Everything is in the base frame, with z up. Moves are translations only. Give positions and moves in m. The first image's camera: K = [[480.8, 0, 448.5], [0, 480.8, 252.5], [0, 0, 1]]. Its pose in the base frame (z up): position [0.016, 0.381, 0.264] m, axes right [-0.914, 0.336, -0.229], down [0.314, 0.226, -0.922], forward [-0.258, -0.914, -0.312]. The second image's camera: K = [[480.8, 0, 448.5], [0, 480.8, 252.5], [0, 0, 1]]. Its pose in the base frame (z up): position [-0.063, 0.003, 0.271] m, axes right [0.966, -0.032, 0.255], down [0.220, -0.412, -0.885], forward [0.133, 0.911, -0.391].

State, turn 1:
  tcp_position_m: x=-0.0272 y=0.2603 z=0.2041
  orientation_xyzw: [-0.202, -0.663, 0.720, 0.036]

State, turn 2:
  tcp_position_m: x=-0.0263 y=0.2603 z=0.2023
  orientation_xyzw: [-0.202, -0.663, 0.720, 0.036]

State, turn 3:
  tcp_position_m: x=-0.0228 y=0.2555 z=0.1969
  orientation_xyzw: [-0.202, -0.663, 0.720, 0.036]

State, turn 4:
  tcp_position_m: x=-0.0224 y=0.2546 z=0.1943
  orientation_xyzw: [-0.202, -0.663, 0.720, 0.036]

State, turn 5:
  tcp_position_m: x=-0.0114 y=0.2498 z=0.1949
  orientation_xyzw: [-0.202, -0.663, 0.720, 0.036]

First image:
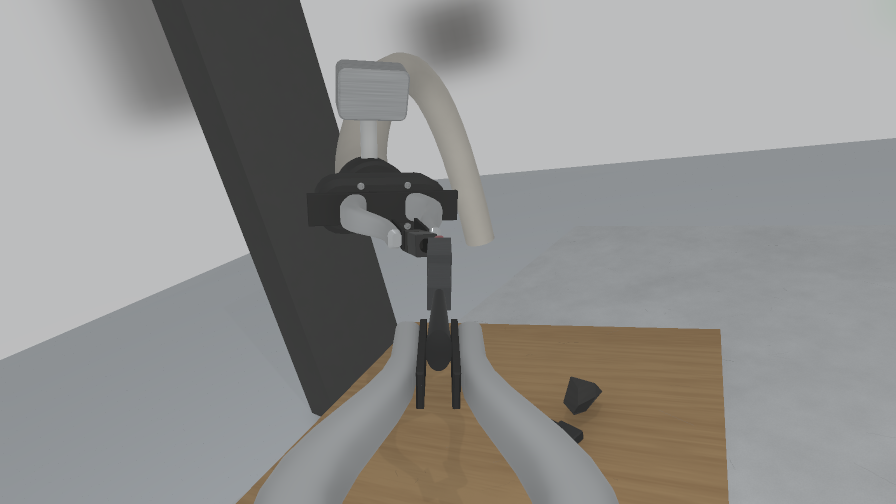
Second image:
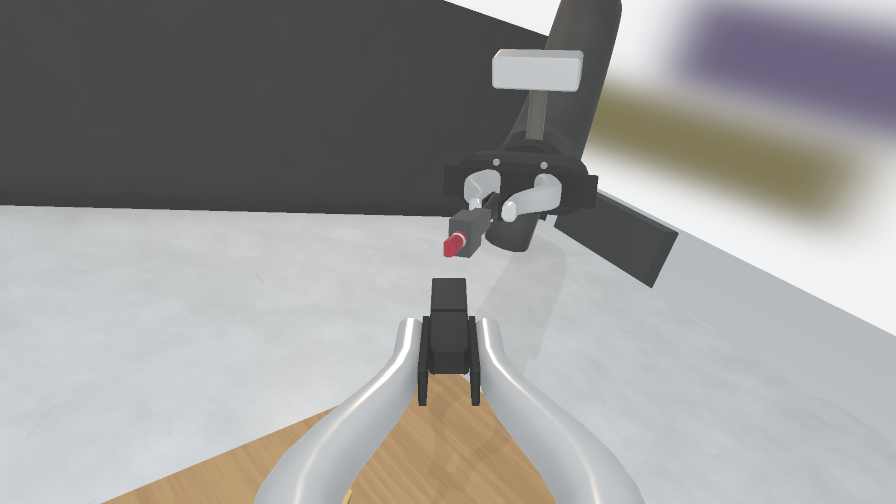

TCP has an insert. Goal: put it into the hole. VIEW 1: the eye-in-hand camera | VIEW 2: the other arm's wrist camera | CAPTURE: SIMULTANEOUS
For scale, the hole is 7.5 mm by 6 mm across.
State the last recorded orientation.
[-0.202, -0.663, 0.720, 0.036]

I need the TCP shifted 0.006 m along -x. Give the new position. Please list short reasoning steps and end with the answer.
Now at x=-0.0114 y=0.2498 z=0.1949
Move by x=-0.0060 y=0.0000 z=0.0000
x: -0.0114 - 0.0060 = -0.0174
y: 0.2498 + 0.0000 = 0.2498
z: 0.1949 + 0.0000 = 0.1949
Final answer: x=-0.0174 y=0.2498 z=0.1949

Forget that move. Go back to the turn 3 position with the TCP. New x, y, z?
x=-0.0228 y=0.2555 z=0.1969
